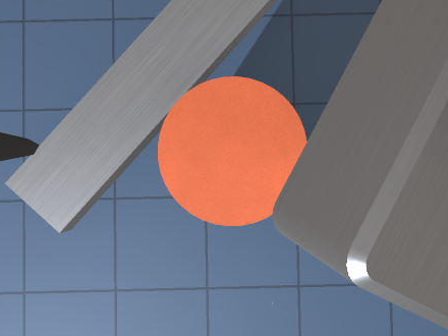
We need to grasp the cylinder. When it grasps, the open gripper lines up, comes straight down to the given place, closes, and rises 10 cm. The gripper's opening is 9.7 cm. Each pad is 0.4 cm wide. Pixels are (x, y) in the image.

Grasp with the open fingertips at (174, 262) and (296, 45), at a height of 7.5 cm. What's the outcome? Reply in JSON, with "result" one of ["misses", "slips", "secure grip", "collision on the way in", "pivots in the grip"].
{"result": "secure grip"}
